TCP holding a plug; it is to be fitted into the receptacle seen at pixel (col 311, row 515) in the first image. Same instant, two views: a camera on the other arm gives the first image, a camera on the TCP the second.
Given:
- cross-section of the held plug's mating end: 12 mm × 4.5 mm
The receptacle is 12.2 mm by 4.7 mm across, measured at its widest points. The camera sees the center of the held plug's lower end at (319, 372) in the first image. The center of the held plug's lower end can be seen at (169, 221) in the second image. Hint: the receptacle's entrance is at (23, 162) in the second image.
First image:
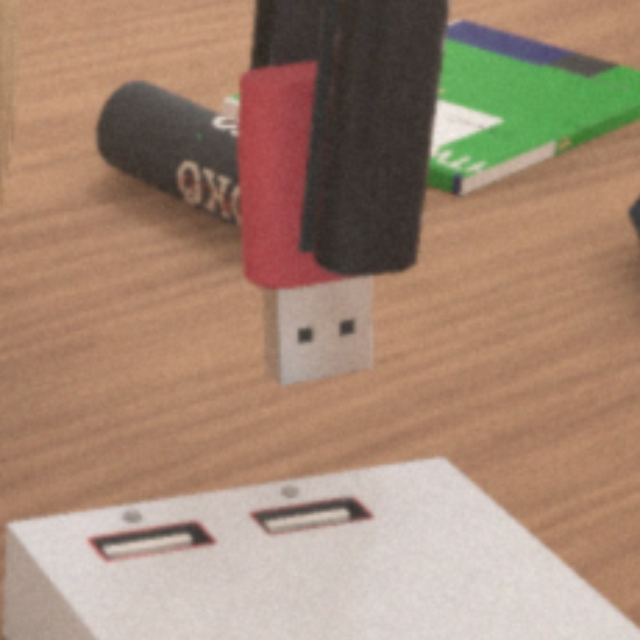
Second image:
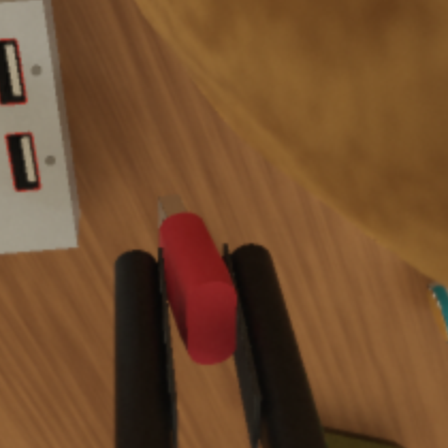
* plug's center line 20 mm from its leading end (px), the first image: (314, 204)
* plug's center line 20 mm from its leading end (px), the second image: (191, 274)

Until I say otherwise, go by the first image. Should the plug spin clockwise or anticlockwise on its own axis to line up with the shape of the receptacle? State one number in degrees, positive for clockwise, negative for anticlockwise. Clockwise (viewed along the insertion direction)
-2.1

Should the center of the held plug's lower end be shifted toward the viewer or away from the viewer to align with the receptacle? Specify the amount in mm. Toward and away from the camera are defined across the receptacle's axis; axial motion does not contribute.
toward, 30.9 mm

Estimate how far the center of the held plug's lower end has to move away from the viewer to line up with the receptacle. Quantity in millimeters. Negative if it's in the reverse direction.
-30.9
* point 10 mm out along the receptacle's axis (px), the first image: (321, 430)
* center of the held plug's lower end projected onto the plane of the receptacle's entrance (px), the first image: (317, 392)
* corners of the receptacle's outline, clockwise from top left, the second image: (6, 135), (31, 133), (40, 188), (16, 190)
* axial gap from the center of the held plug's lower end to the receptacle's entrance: 2.5 mm

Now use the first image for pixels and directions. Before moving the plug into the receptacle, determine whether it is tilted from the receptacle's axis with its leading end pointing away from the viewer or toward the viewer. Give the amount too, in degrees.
toward, 4.8 degrees

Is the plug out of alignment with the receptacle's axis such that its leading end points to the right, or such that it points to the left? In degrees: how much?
right, 7.4 degrees

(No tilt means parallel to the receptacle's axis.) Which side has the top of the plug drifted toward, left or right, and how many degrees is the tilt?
Left, 7.4°
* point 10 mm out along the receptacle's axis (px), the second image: (18, 188)
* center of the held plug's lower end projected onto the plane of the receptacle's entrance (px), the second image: (168, 214)
